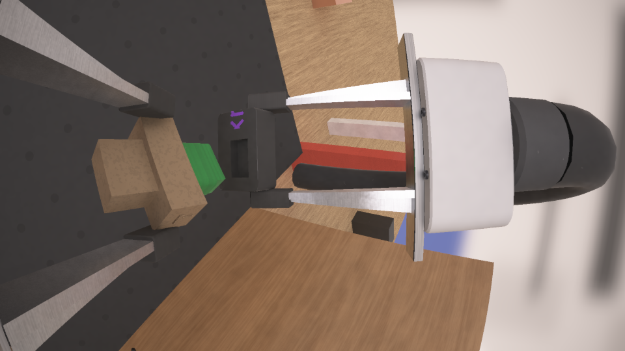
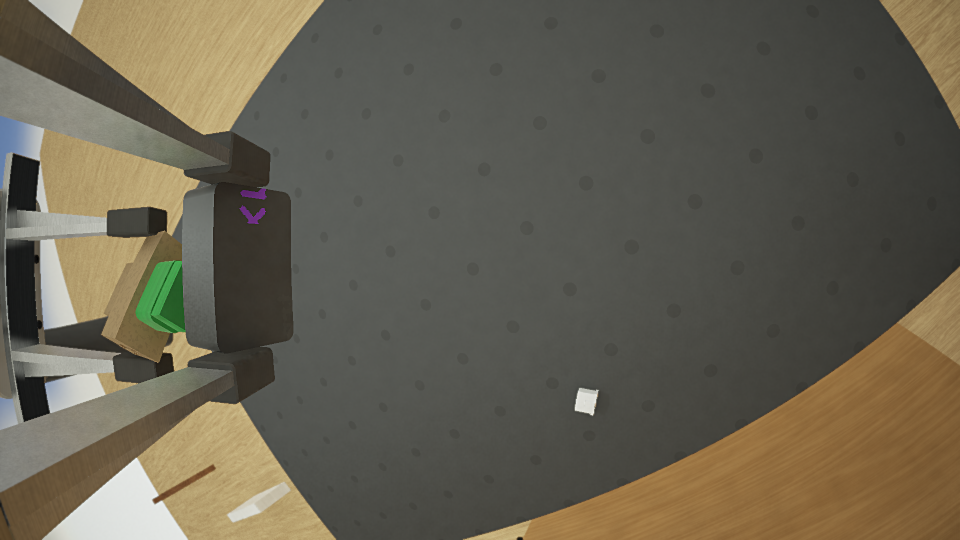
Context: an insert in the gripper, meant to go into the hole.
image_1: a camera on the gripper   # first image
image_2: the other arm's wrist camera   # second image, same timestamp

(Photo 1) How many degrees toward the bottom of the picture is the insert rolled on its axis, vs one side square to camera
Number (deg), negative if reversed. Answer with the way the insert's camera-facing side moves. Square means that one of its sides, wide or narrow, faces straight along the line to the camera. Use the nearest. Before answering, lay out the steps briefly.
Across its tip, its midline runs from (203, 152) to (218, 185)
Square to the camera, that would run from (210, 148) to (212, 188)
So it's rolled about 31° toward the top of the picture
So: -31
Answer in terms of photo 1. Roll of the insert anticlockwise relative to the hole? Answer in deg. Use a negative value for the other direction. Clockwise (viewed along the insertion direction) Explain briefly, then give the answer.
Across its tip, its midline runs from (203, 152) to (218, 185)
Matched to the hole, that would run from (210, 148) to (212, 188)
So it's rolled about 32° anticlockwise
So: +32
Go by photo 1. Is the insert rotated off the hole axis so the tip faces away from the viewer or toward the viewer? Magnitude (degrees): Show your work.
If it were straight, the insert would be seen about 48° from end-on
It's seen about 50° from end-on
Its back end leans 50 - 48 = 2° away from the viewer, so its tip points toward the viewer
So: Toward, 2 degrees
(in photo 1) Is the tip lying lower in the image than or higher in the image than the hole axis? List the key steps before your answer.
Tip at (211, 168), hole at (239, 158)
Gap along the axis ≈ 21.8 mm
Pushed straight in, it lands at (239, 167)
Its miss has a component of 8.9 px toward the bottom of the picture
Scale that way ≈ 1.75 px/mm
Offset = 8.9 / 1.75 = 5.1 mm
So: Lower
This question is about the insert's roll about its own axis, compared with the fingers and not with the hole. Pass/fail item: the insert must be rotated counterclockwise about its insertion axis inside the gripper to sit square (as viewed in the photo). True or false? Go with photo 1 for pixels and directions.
False
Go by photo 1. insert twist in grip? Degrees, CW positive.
-32°
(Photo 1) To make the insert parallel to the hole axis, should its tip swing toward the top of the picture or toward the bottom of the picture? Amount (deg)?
Down, 2 degrees
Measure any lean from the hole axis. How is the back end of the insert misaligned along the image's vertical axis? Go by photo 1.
Tilted down
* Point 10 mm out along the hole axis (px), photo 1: (227, 158)
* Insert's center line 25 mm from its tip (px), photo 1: (170, 171)
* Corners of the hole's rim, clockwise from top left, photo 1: (230, 140), (247, 138), (248, 177), (231, 177)
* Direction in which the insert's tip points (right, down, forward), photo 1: [0.49, -0.06, 0.87]
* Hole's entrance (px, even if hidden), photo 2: (216, 283)
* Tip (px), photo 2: (183, 296)
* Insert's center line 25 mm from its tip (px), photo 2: (155, 296)
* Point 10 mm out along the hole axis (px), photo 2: (200, 282)
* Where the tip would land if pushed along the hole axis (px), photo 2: (217, 299)
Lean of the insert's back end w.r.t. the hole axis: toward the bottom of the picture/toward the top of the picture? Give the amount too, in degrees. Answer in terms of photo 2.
Down, 1 degree
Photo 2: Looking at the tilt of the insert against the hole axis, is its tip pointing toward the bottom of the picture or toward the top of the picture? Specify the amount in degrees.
Up, 1 degree
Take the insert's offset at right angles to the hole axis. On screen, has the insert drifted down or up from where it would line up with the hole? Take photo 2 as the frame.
Down
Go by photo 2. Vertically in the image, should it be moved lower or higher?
Higher
